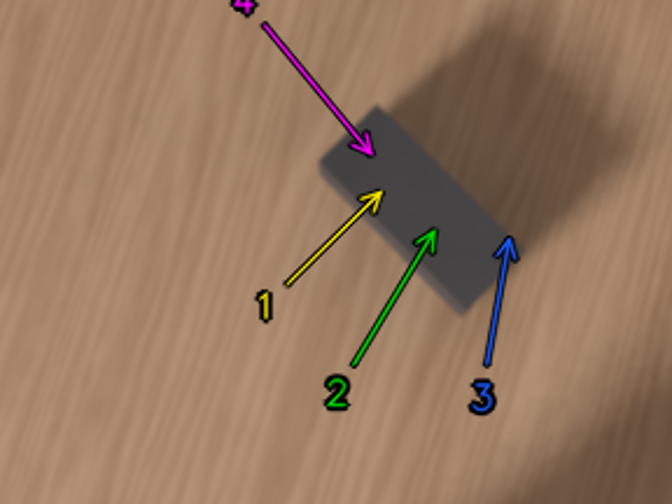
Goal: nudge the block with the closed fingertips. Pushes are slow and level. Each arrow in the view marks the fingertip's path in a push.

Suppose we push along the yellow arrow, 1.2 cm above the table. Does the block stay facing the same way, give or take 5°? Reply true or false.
false
